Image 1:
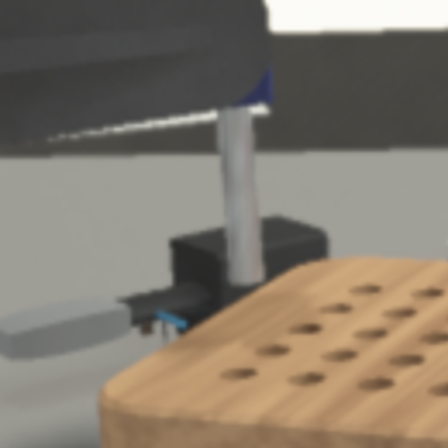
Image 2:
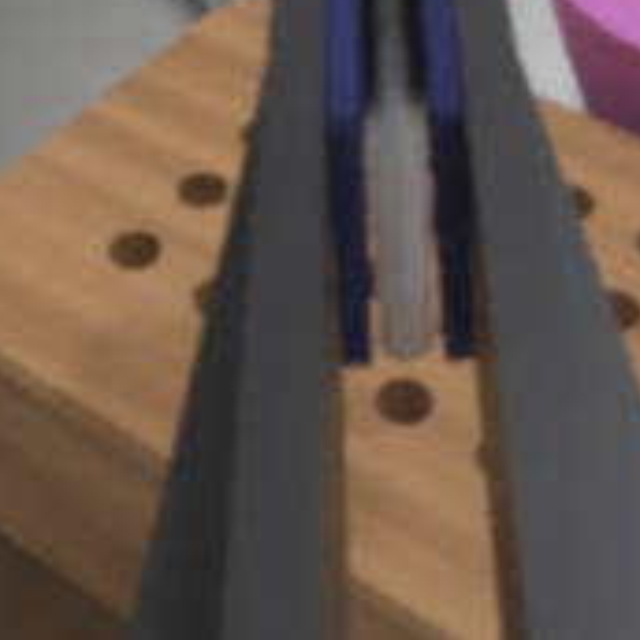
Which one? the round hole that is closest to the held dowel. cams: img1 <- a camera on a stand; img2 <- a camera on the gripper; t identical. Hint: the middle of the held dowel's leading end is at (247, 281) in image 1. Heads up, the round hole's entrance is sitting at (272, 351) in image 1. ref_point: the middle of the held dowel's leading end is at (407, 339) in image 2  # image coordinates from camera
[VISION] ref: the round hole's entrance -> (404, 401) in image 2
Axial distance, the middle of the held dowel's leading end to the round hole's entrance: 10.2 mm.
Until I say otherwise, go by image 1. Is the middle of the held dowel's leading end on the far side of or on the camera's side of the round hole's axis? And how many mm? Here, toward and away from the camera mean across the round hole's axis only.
0.0 mm
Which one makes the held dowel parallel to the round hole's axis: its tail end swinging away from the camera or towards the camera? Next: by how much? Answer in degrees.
towards, 5°
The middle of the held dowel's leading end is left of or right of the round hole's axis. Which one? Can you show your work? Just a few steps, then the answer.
Tip at (247, 281), round hole at (272, 351)
Gap along the axis ≈ 10.2 mm
Pushed straight in, it lands at (252, 353)
Its miss has a component of 20.9 px left
Scale that way ≈ 7.33 px/mm
Offset = 20.9 / 7.33 = 2.9 mm
Final answer: left
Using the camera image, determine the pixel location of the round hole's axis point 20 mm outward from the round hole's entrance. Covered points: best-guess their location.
(263, 209)
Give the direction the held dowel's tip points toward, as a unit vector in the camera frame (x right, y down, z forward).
[0.07, 1.00, 0.05]
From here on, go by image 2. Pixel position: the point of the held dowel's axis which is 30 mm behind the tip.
(391, 46)
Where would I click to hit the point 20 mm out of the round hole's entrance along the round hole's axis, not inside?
(416, 224)
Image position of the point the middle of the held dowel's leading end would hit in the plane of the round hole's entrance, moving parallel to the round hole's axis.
(401, 428)
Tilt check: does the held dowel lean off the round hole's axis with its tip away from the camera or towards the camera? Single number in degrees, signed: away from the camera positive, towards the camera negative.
0
